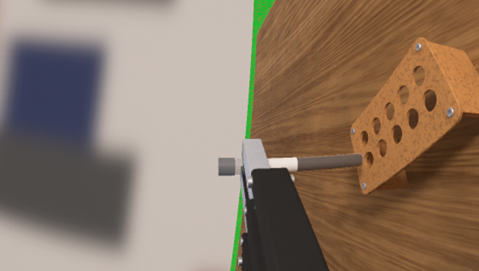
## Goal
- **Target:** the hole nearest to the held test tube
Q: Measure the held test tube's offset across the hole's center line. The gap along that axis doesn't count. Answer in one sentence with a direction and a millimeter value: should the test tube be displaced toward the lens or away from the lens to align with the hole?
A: It should be displaced 3.9 mm away from the lens.
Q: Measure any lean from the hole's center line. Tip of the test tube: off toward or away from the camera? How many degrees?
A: Toward, 3°
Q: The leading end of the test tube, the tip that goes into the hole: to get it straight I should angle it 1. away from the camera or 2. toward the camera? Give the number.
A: 1
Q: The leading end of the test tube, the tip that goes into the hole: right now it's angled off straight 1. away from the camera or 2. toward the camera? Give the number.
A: 2
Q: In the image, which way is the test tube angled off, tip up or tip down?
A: Tip up
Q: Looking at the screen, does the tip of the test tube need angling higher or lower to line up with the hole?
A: Lower
